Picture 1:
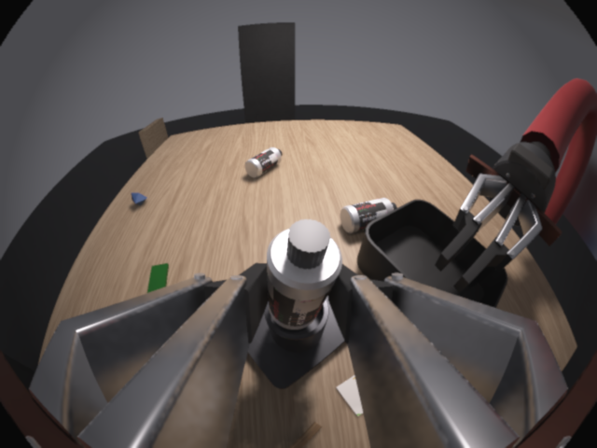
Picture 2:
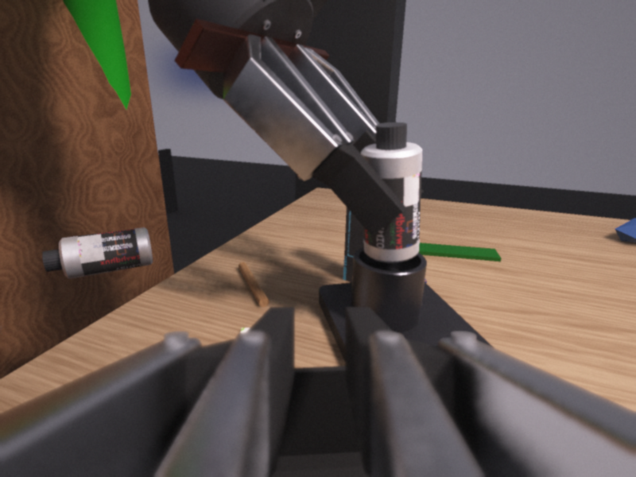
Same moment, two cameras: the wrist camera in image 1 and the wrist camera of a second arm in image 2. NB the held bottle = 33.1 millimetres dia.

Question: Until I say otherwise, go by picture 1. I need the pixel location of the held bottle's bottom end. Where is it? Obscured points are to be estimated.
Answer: [293, 307]
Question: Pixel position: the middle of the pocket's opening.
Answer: [296, 309]
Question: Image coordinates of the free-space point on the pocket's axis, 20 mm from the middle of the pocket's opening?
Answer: [296, 296]
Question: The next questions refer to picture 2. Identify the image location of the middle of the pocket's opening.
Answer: [389, 257]
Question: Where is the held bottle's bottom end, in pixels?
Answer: [391, 251]
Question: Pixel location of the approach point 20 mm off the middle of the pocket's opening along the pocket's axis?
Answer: [392, 227]
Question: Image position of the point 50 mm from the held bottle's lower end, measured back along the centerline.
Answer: [391, 172]
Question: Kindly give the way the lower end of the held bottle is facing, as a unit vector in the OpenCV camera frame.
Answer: [0.08, 0.91, 0.41]
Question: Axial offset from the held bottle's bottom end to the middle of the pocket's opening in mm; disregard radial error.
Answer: 3.6 mm
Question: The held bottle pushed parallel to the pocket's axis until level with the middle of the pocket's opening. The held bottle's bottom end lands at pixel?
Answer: [390, 256]
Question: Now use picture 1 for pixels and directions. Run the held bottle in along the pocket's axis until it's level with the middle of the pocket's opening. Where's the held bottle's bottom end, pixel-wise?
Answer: [293, 309]
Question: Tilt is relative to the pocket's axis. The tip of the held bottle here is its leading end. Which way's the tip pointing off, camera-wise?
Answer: Away from the camera.
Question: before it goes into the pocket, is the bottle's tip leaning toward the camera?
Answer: no
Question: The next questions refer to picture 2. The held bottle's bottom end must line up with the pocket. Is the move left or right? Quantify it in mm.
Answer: left, 0.5 mm
